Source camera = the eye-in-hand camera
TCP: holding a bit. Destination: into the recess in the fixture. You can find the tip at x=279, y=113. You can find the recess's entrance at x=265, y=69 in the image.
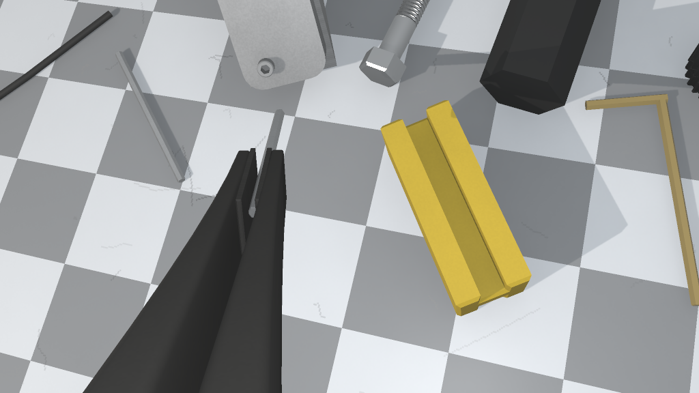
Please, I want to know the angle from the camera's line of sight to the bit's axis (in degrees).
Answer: 22

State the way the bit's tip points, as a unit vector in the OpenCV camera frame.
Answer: [0.00, -0.47, 0.88]

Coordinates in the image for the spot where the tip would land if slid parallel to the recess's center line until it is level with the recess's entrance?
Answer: x=285, y=85

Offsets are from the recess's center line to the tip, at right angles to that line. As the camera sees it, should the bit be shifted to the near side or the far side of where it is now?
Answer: the near side

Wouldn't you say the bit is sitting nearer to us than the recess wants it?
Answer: No

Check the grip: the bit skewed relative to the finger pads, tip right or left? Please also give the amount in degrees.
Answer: 1 degree right

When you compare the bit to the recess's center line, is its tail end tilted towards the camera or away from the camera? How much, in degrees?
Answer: 0 degrees

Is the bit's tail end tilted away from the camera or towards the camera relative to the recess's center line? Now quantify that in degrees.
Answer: 0 degrees

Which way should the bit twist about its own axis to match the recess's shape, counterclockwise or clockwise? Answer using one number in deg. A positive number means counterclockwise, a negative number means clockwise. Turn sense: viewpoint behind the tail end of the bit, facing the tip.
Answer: 13

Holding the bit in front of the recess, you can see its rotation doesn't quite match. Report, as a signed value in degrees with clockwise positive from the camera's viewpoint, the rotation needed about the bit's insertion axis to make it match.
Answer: -13 degrees

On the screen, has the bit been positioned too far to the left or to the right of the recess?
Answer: It has been positioned too far to the right.
